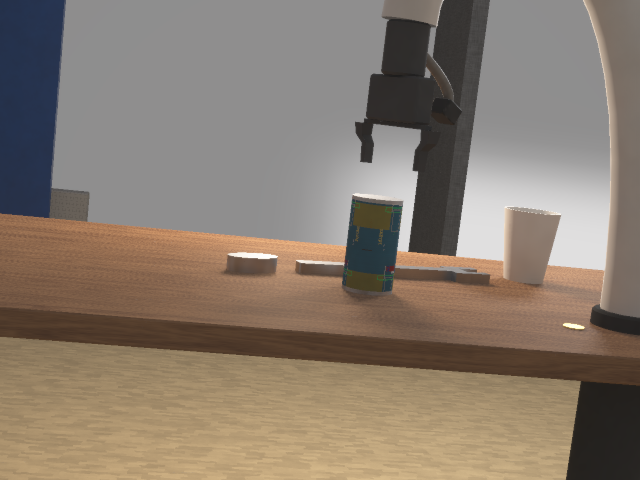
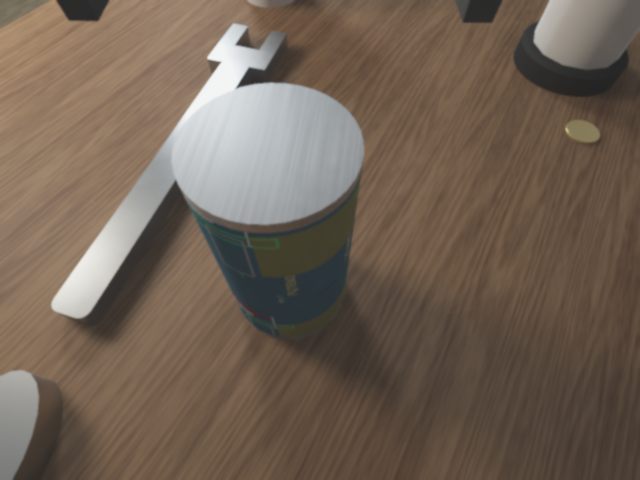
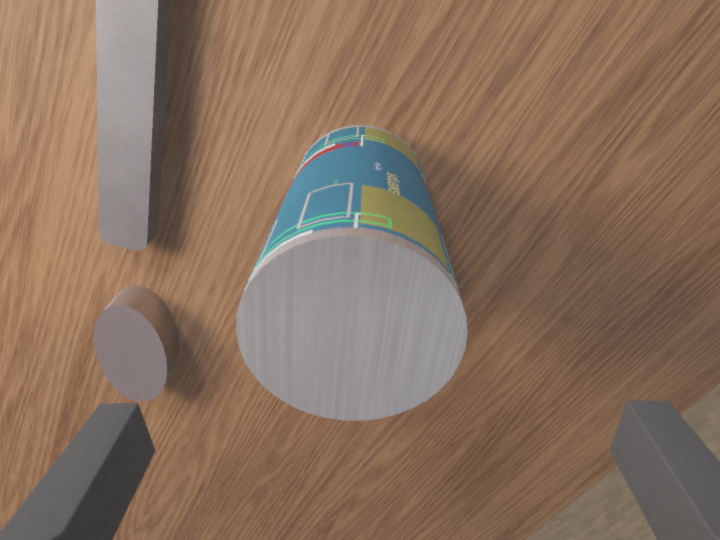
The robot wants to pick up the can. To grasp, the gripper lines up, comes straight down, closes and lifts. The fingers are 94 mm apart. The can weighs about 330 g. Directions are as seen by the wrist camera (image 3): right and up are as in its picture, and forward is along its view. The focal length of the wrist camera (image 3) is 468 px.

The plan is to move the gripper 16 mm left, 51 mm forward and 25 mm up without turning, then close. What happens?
It's held firmly, and lifts cleanly.

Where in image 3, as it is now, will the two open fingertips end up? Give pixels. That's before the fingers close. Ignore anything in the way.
[169, 292] and [473, 288]

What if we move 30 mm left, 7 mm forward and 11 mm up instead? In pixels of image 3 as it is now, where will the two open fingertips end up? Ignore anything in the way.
[27, 368] and [459, 365]

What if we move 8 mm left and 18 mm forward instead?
[148, 403] and [543, 401]

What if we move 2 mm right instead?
[157, 428] and [628, 426]

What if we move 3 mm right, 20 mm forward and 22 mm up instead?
[198, 311] and [585, 307]

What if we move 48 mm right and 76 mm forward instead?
[374, 358] and [636, 356]

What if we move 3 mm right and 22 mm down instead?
[164, 536] and [634, 538]
